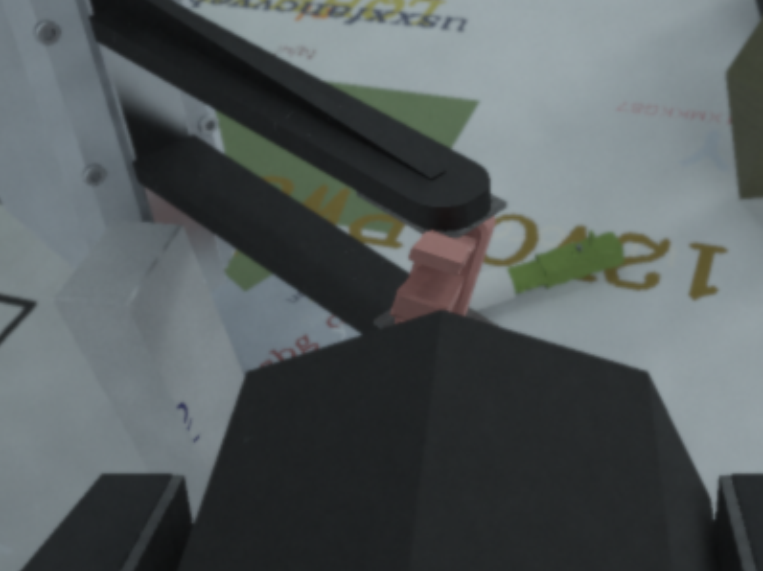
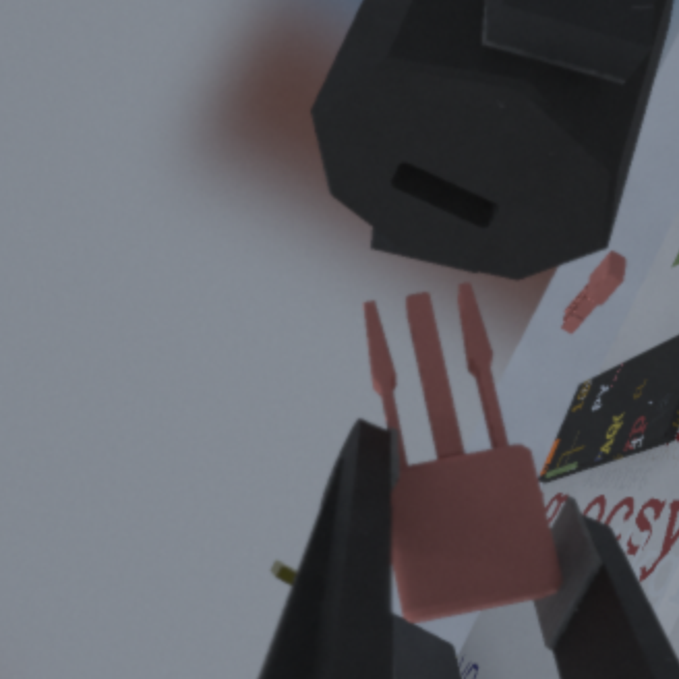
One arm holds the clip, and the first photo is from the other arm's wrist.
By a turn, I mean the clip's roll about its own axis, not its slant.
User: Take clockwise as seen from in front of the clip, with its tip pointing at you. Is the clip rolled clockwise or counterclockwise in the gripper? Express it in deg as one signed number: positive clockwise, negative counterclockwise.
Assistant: +18.0
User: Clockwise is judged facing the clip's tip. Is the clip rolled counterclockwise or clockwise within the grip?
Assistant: clockwise
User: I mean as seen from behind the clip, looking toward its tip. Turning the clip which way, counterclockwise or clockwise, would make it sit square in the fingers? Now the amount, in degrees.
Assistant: clockwise, 18.0 degrees
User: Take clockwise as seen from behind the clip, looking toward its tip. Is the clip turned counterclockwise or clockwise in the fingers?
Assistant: counterclockwise
